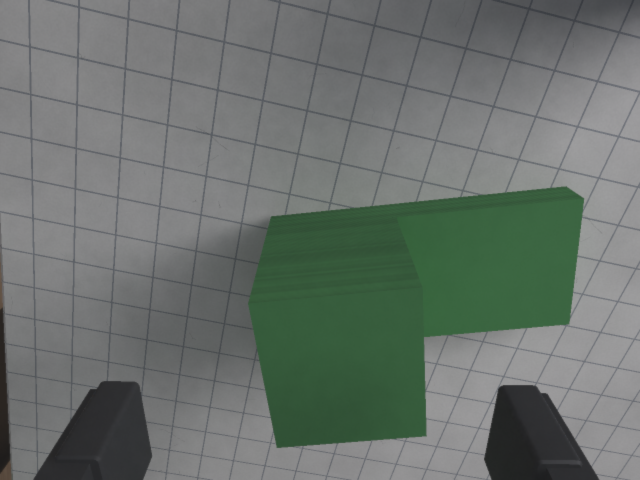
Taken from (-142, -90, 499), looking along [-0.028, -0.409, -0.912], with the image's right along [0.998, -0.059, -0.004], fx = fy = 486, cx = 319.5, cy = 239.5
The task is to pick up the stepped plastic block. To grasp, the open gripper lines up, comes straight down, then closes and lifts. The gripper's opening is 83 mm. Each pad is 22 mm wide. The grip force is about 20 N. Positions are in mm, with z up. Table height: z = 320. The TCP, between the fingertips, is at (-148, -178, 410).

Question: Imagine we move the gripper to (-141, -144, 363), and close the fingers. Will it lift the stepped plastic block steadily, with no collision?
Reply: No
